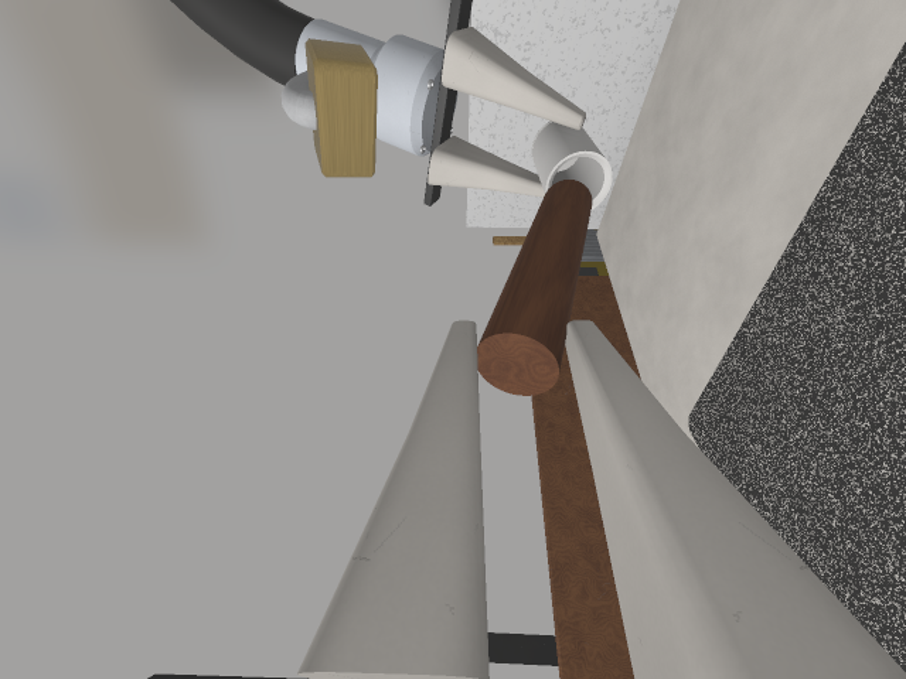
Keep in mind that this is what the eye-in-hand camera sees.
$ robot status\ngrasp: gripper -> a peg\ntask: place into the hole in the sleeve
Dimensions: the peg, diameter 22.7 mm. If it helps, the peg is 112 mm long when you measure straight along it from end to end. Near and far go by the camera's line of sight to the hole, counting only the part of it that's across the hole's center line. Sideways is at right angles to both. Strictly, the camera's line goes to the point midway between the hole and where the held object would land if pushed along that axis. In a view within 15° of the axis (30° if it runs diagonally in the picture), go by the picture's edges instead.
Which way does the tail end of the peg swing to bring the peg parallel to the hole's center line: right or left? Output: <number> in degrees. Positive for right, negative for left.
+13.6

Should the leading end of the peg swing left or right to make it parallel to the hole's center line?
left

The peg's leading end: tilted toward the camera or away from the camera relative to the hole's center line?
away

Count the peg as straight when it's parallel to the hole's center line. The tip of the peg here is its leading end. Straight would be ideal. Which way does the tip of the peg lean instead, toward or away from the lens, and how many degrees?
Away from the lens, 12.2°
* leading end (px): [567, 204]
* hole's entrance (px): [578, 185]
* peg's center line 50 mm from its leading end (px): [550, 254]
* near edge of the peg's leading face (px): [557, 181]
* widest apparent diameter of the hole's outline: 58 px
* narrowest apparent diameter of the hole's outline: 46 px
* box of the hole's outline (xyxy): [552, 158, 605, 209]
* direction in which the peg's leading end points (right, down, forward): [0.33, -0.64, 0.70]
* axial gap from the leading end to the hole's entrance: 14 mm
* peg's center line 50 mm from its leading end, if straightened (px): [592, 262]
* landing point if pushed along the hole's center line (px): [561, 191]
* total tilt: 18.2°
